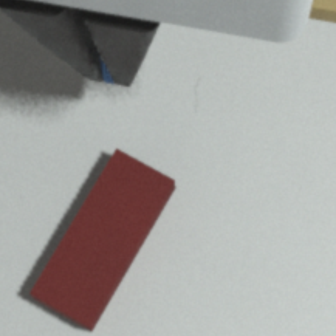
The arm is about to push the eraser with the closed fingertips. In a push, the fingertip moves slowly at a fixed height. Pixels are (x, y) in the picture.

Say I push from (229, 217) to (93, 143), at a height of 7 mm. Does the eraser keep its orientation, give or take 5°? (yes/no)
no
